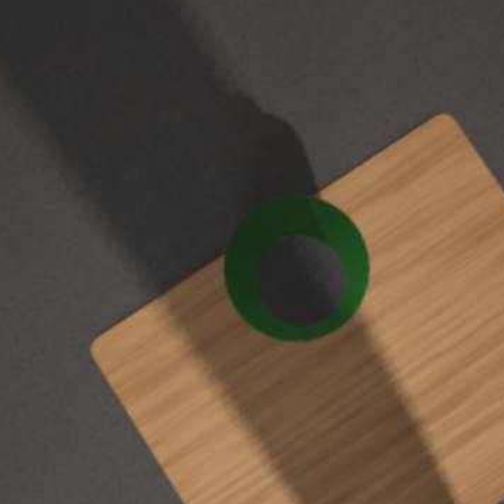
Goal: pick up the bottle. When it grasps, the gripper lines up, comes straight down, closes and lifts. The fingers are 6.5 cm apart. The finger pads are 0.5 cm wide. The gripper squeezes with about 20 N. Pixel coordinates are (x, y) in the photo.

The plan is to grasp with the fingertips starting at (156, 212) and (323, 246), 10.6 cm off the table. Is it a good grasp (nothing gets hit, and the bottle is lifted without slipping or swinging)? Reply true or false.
false
